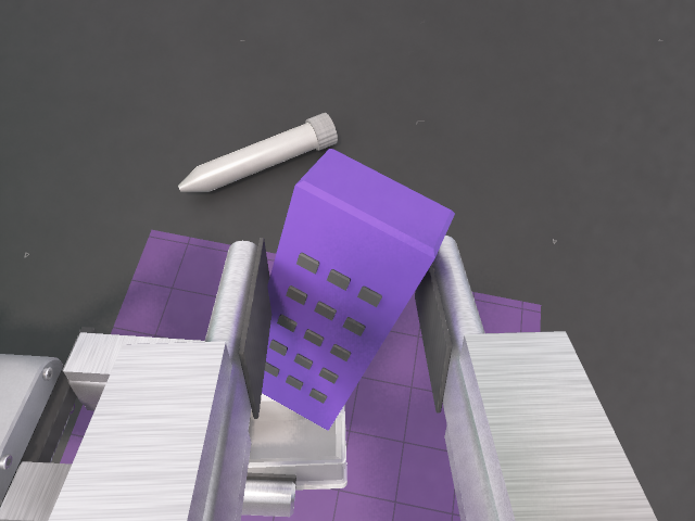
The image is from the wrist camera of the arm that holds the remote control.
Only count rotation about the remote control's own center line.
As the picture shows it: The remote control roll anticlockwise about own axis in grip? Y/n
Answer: no
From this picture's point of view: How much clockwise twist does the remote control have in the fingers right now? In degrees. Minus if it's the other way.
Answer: 25
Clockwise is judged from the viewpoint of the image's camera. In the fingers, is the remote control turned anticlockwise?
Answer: no
